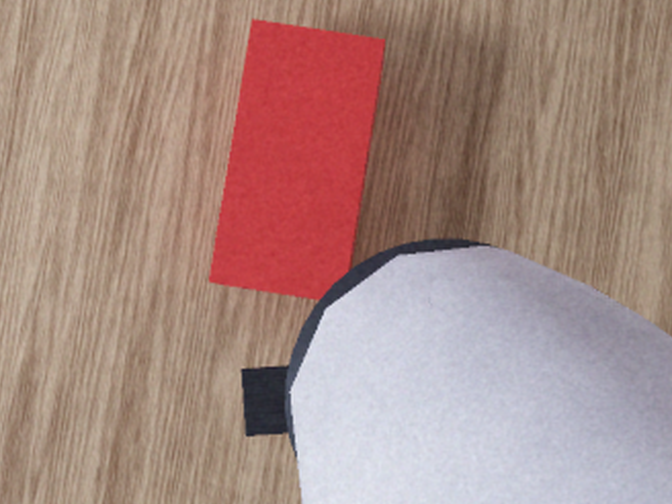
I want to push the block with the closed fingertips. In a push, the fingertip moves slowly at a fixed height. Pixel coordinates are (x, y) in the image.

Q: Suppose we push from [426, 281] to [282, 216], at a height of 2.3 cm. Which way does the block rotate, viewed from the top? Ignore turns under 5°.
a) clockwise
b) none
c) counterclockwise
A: a
